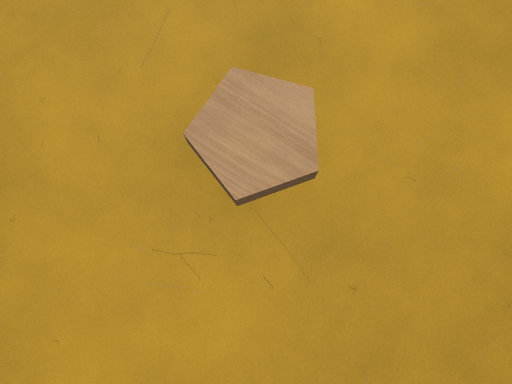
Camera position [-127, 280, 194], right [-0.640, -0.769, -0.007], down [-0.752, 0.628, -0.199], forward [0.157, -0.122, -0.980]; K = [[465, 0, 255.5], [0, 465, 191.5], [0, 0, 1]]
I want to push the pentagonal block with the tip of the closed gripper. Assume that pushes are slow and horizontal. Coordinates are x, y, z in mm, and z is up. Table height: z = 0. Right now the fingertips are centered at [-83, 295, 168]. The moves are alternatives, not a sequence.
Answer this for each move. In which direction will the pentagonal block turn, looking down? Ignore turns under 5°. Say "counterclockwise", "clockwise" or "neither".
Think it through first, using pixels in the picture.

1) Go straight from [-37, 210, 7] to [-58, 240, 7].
Center of mass: [256, 136]
Path: [250, 22] to [227, 97]
Looking along the push, its line passes 17 mm right of the center of mass.
Pushing on the right turns it counterclockwise.
Answer: counterclockwise

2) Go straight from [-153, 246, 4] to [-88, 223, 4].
Center of mass: [256, 136]
Path: [364, 281] to [302, 128]
Looking along the push, its line passes 20 mm right of the center of mass.
Pushing on the right turns it counterclockwise.
Answer: counterclockwise

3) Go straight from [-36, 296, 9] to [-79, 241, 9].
Center of mass: [256, 136]
Path: [90, 139] to [255, 133]
The line of the push goes through the center of mass.
That leaves almost no lever to turn it.
Answer: neither
